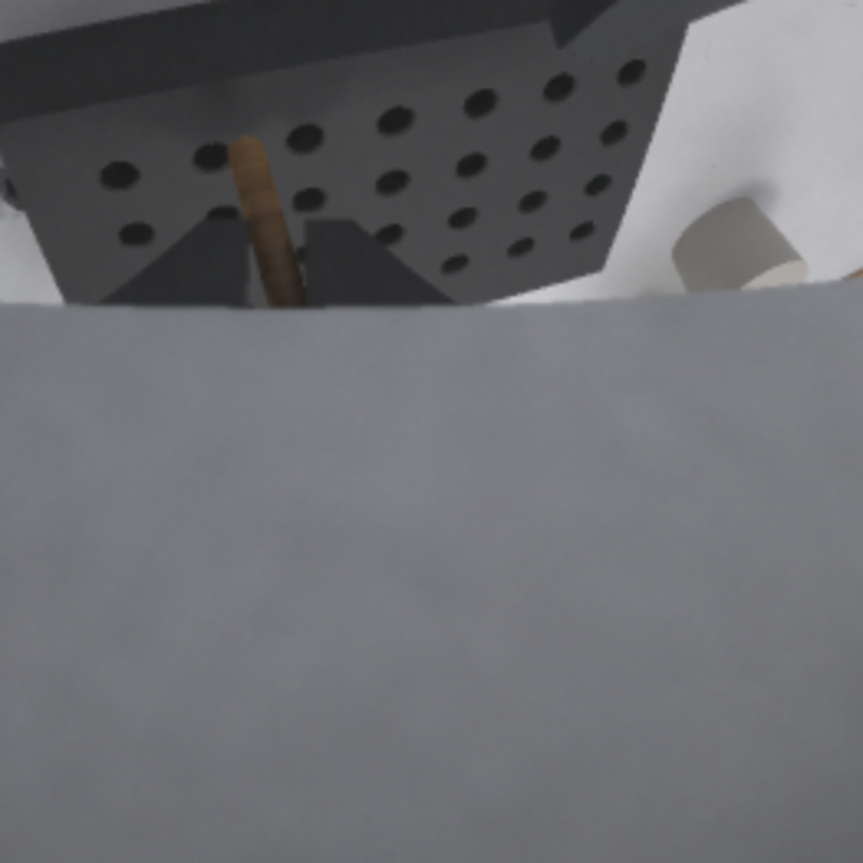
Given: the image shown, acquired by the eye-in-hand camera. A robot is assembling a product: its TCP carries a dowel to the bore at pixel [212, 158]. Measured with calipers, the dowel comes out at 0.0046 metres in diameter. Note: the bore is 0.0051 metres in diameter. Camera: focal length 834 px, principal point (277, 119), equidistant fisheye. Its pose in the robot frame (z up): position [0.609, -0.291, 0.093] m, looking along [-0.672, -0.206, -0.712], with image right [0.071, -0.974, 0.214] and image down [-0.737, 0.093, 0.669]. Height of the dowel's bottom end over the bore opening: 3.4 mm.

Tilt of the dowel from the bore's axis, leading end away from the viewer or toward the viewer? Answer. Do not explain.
Toward

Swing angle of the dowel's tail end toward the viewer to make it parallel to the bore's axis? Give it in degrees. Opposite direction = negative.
6

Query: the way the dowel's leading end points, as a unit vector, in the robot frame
[0.10, 0.03, -0.99]

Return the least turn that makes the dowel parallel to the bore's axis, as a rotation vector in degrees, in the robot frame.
[-2, 6, 0]

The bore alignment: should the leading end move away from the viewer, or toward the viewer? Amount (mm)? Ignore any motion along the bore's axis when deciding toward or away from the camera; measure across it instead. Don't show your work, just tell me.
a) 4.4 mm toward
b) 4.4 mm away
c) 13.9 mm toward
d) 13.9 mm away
b

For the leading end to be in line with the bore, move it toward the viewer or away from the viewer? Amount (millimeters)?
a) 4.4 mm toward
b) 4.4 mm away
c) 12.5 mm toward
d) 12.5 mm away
b

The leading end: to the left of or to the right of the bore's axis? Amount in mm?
4.3 mm right

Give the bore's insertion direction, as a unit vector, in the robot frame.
[0.00, 0.00, -1.00]

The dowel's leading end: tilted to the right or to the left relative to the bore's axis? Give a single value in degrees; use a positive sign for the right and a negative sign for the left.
-1

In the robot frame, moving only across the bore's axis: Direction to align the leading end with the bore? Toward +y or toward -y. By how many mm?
3.3 mm +y

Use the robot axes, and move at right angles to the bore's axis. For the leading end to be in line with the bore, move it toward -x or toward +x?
-x

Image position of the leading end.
(243, 145)

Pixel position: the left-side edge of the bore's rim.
(194, 163)

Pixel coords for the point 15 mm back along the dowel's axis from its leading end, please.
(271, 244)

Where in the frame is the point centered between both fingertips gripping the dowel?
(277, 238)

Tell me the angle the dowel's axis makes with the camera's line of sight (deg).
52

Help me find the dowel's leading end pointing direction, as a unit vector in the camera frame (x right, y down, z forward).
[-0.24, -0.74, 0.63]

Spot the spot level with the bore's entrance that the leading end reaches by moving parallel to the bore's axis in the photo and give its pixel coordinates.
(238, 127)
